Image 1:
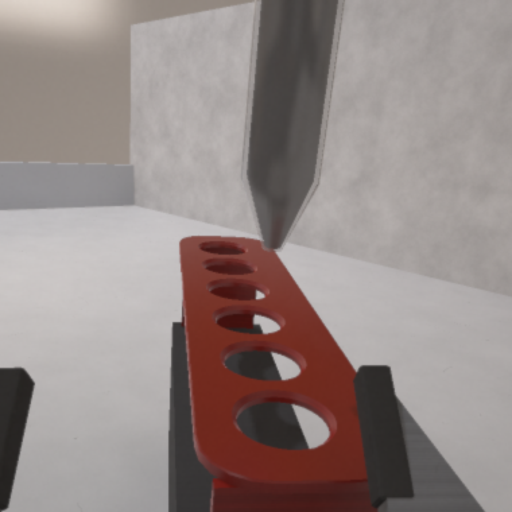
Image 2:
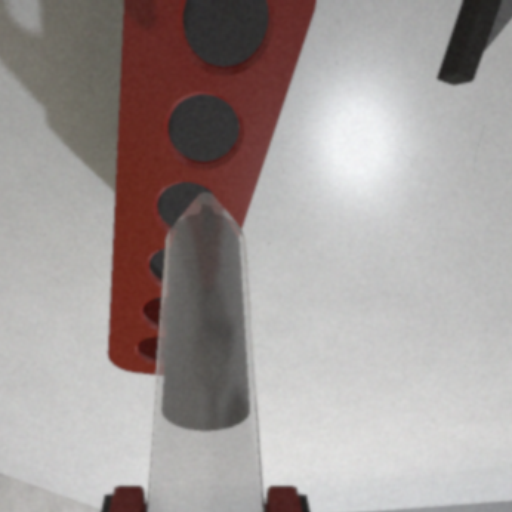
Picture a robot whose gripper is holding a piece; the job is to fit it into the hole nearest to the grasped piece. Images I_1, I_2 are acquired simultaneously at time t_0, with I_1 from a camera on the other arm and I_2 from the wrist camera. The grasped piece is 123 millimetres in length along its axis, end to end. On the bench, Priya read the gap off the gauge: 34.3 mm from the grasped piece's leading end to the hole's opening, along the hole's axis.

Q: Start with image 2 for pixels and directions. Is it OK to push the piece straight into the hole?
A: Yes. It's lined up and straight, so guide it straight in.
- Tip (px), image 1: (272, 249)
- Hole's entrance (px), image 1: (263, 359)
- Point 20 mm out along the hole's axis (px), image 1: (269, 297)
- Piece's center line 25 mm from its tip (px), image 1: (282, 156)
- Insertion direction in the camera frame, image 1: [-0.07, 0.92, 0.40]
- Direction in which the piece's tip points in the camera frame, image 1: [-0.07, 0.92, 0.39]
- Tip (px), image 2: (206, 200)
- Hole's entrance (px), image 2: (203, 133)
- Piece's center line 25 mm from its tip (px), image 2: (205, 262)
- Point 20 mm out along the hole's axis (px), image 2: (203, 169)
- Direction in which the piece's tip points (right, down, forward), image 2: [0.00, -0.82, 0.57]
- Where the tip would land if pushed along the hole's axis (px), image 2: (205, 134)
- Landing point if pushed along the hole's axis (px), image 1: (260, 358)
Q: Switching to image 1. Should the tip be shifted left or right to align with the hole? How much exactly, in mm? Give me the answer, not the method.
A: 1 mm right
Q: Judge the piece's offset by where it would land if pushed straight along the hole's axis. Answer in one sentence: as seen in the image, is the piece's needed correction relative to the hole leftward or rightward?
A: Its needed correction is rightward.
